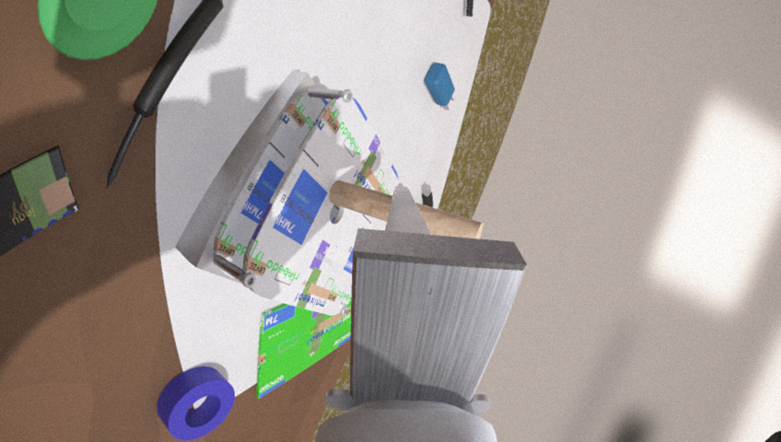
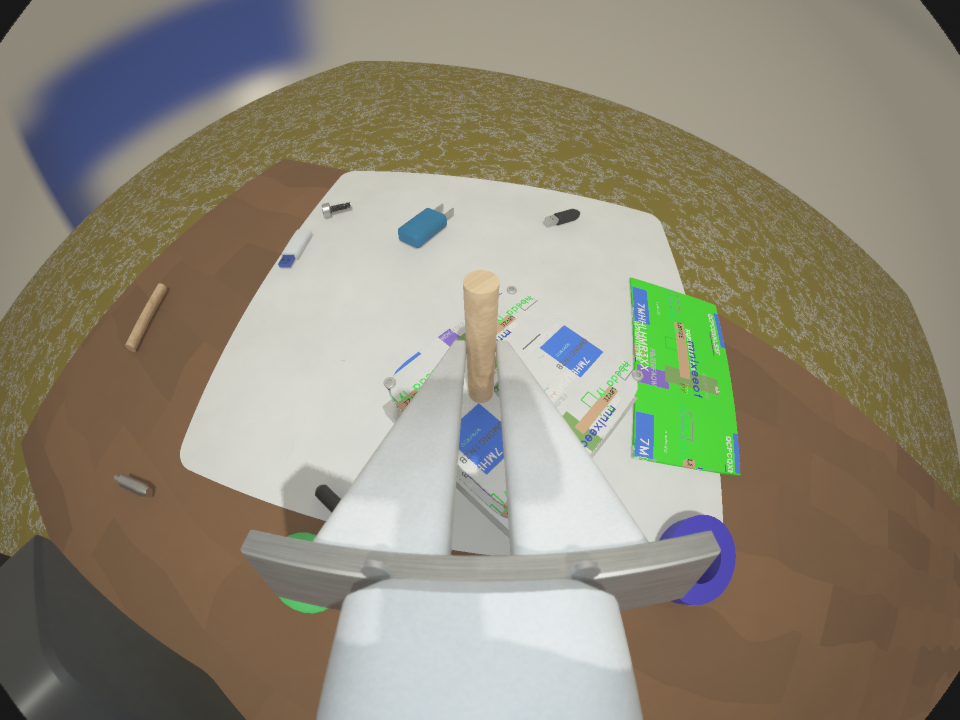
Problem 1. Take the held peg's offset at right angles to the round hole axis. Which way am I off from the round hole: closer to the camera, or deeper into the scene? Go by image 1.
Closer to the camera.
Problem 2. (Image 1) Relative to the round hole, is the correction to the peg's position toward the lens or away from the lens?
Away from the lens
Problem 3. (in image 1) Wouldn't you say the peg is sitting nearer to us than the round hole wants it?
Yes
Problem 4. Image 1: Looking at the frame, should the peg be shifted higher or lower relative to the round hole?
Lower
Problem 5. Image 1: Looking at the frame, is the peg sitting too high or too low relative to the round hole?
Too high
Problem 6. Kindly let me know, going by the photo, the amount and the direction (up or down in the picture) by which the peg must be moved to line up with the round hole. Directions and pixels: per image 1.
Down, 10.0 mm
